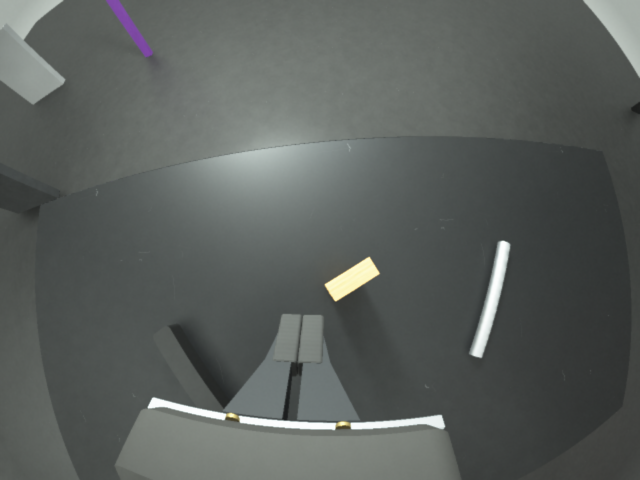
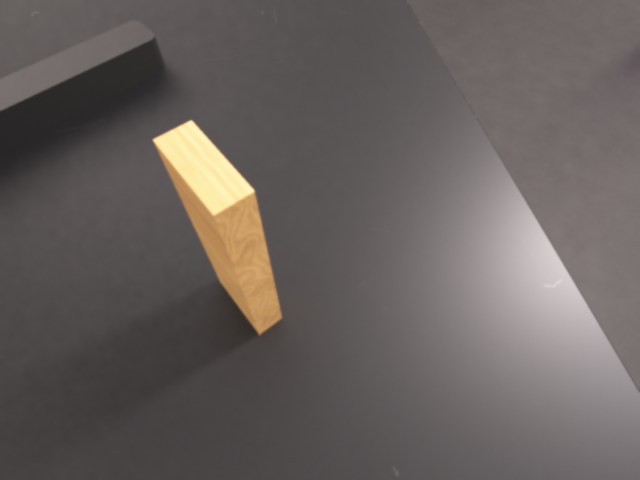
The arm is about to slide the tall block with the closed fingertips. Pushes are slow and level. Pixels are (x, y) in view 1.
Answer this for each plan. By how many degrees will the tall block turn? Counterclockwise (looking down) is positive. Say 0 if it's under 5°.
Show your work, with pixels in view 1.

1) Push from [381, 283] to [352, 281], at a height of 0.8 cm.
Center of mass: [346, 280]
The line of the push goes through the center of mass.
The fingertip meets that side 54° from head-on, so it slides along it, and the force ends up right of the center of mass.
That turns it counterclockwise.
Answer: 27
